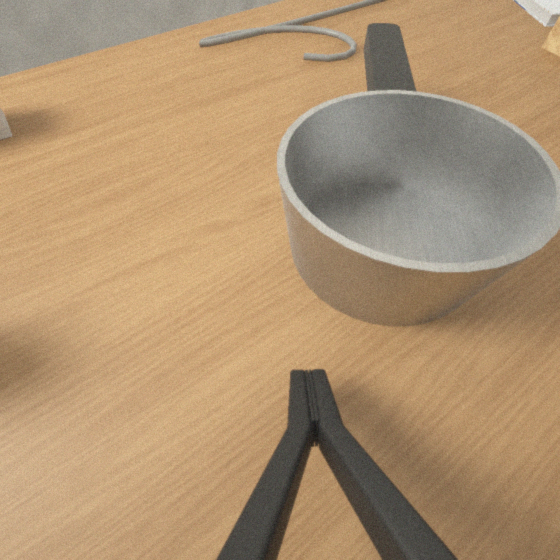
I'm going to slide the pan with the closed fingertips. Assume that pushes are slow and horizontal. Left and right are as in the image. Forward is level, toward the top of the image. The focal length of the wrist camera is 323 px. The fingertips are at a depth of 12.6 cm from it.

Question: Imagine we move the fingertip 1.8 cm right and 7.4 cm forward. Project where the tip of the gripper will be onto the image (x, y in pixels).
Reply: [335, 236]

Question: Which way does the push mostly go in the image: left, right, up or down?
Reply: up

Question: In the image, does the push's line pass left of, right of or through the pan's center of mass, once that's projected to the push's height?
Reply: Left of it

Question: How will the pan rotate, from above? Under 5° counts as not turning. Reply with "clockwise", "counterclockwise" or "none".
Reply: clockwise

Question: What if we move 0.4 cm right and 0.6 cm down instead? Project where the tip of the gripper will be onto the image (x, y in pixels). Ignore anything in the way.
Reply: [318, 386]

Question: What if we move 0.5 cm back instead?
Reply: [308, 393]

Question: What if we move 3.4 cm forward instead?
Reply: [304, 305]
